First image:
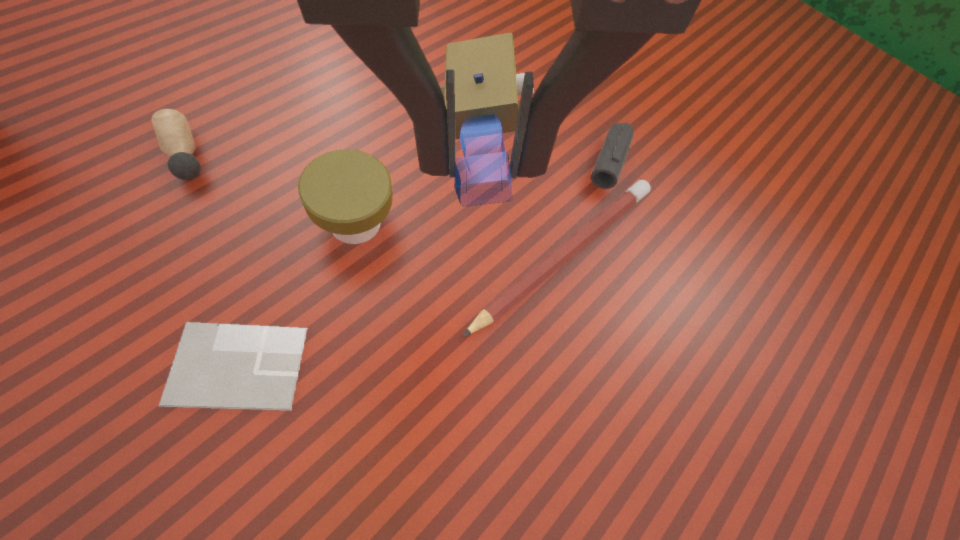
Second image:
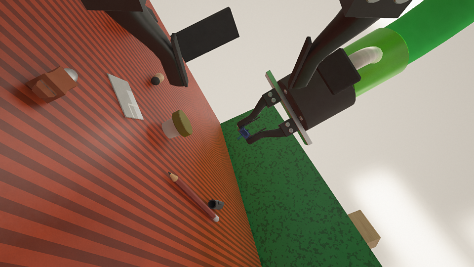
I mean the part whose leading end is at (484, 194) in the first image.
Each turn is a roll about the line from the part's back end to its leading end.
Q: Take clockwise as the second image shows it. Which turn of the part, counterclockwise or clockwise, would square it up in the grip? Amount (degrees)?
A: 12° clockwise
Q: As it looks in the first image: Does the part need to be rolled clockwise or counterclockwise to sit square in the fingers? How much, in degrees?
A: 12° clockwise
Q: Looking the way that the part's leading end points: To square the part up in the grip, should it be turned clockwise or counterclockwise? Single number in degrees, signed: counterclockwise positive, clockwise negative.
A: 12
